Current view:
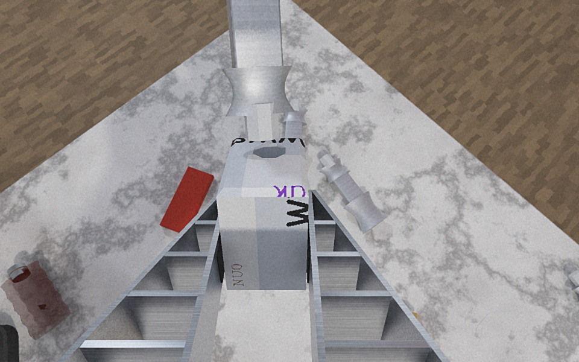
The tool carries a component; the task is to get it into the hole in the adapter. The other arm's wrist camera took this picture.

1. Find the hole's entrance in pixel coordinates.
[269, 150]

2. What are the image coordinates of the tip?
[262, 138]

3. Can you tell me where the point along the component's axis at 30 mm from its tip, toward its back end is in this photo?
[255, 33]

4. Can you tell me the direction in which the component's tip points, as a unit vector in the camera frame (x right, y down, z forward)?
[0.05, 0.97, 0.25]

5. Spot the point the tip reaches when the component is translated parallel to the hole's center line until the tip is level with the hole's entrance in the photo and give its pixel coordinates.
[263, 151]

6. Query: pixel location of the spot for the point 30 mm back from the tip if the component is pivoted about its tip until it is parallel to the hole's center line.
[258, 34]

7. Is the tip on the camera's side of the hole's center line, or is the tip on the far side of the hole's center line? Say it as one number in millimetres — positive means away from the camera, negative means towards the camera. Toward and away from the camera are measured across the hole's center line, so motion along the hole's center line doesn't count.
0

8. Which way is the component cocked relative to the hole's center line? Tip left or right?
Right

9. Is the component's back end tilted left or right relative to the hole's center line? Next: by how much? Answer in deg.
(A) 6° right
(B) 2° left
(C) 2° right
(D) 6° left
B

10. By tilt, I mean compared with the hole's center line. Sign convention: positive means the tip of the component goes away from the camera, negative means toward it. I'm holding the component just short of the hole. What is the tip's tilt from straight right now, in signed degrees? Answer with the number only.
-17

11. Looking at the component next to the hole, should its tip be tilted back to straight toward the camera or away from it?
Its tip should be tilted back away from the camera.
